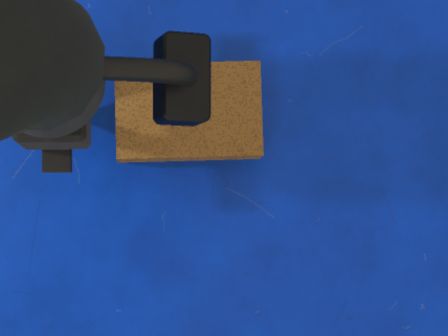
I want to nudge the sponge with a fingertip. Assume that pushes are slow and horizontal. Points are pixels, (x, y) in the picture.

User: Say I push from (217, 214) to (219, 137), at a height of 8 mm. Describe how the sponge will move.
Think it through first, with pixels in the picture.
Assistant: In the picture, it goes mostly up.
The center of mass is at (187, 112).
The push's line passes right of the center of mass.
Pushing up, right of the center of mass, turns it counterclockwise.
Answer: It slides, and turns counterclockwise by about 15° (seen from above).
